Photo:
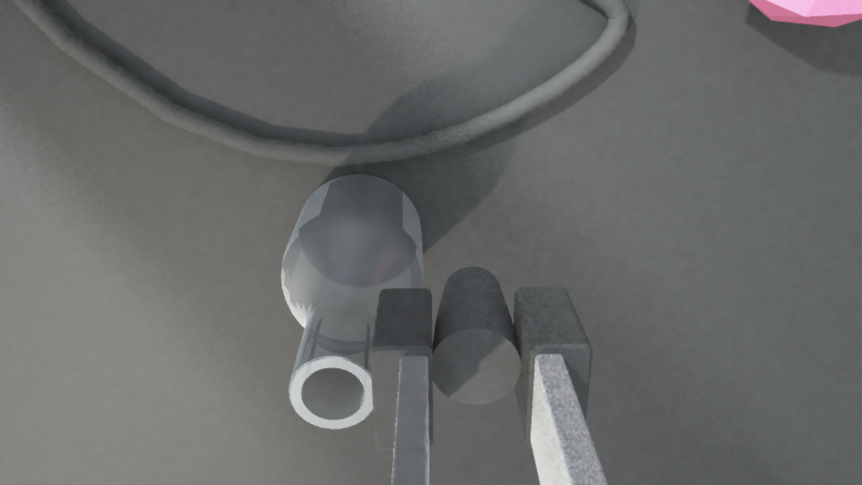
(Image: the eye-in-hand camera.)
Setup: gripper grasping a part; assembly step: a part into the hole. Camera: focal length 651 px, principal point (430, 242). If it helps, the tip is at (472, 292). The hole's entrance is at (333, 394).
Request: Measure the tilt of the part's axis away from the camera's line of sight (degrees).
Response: 28
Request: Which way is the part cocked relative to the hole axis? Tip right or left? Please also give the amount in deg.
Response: 4° right
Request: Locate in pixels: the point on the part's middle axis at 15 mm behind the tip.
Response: (473, 329)
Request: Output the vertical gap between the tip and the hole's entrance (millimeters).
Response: 6.0
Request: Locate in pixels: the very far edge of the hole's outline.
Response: (333, 420)
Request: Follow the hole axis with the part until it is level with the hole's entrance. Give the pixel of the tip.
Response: (469, 279)
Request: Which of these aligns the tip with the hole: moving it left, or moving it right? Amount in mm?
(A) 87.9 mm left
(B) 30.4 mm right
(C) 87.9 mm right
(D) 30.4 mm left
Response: D
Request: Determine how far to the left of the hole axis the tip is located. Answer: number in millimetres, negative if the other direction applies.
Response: -30.4
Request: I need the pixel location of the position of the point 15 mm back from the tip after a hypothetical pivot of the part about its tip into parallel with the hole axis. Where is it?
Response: (479, 329)
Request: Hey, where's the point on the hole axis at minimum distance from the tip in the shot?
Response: (330, 410)
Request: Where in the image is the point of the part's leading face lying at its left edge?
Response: (443, 290)
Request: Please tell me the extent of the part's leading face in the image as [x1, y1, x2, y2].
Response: [443, 266, 500, 317]
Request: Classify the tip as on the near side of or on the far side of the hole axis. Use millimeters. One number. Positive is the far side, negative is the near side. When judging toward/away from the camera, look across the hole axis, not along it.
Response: -30.6
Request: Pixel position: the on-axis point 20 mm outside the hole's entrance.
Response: (323, 453)
